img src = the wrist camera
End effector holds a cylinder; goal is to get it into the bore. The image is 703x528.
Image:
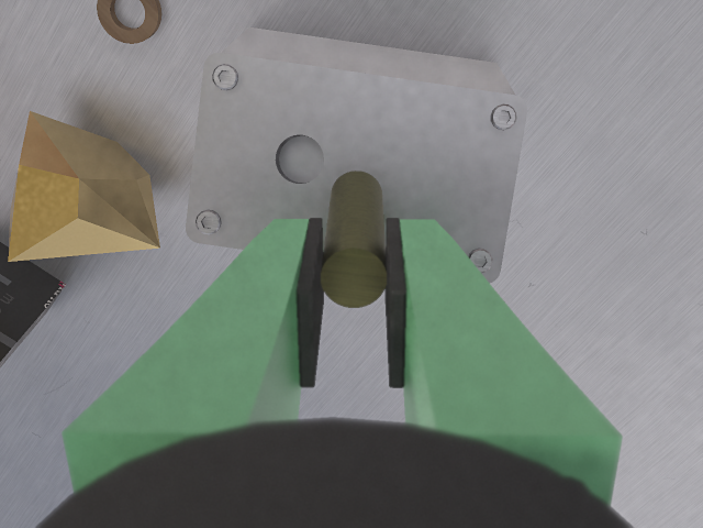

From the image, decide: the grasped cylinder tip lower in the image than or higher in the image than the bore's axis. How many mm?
lower, 7.9 mm
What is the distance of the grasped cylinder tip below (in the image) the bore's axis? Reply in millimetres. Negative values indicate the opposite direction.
7.9
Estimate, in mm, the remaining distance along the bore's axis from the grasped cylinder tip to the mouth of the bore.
Hard to tell from nearly end-on: probably 11 to 30 mm. A side view would settle it.
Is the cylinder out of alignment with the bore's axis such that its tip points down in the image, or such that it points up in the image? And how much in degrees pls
up, 17 deg
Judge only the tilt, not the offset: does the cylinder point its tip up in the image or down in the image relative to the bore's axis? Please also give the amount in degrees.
up, 17 deg
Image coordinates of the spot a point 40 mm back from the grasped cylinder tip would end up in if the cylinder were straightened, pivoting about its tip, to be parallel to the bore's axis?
(355, 205)
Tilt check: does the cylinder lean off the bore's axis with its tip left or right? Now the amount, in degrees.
0 deg
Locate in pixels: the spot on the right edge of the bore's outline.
(323, 159)
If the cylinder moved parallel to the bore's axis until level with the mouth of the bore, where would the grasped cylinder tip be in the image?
(356, 192)
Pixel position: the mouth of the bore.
(299, 159)
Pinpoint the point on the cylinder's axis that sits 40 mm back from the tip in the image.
(353, 274)
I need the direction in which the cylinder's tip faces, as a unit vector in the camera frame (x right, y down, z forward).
[0.02, -0.42, 0.91]
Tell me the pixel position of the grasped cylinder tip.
(356, 195)
